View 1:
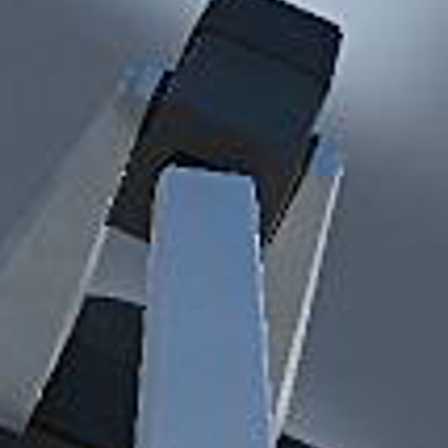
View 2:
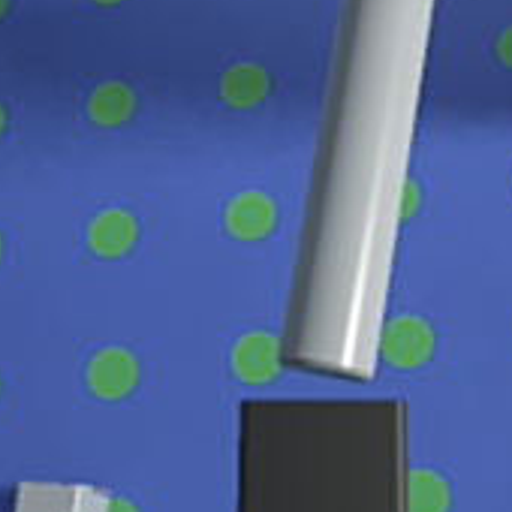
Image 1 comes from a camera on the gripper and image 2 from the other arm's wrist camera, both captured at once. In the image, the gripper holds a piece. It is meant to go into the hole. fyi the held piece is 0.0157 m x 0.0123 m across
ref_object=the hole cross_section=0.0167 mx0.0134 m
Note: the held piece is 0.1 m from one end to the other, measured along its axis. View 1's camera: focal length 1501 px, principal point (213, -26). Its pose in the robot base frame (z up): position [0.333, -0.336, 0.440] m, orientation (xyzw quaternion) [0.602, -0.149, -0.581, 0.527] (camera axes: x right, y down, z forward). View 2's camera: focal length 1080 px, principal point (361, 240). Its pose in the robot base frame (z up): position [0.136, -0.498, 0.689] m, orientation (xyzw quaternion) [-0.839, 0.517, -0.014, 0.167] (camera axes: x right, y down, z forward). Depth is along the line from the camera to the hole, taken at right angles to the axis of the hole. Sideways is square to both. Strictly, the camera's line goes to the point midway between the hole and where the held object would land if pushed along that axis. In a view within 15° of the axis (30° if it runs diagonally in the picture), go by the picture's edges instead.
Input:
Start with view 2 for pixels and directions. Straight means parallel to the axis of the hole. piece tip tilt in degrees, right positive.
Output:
-9.4

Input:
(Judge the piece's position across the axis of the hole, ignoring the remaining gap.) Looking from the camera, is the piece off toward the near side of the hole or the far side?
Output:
Far side

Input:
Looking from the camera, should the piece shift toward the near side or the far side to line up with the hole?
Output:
Near side

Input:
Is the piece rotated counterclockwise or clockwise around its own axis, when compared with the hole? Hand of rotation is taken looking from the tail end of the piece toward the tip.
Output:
Counterclockwise

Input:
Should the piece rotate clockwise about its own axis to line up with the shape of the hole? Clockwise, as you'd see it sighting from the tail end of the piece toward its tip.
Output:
Yes

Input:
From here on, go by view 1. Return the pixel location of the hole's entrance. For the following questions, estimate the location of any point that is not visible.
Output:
(205, 193)

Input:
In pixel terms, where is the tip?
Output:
(205, 194)

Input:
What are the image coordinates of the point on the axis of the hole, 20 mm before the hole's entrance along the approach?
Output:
(184, 244)

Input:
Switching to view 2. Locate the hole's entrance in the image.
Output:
(323, 406)

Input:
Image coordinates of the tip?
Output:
(323, 373)

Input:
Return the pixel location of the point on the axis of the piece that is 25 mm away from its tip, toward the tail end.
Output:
(349, 224)

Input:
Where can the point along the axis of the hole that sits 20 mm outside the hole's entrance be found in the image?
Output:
(324, 281)

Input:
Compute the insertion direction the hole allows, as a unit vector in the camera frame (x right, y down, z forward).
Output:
[0.00, 0.97, -0.25]

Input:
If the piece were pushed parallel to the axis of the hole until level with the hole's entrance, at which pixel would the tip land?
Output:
(323, 407)

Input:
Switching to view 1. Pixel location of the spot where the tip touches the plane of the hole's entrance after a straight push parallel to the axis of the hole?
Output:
(210, 181)
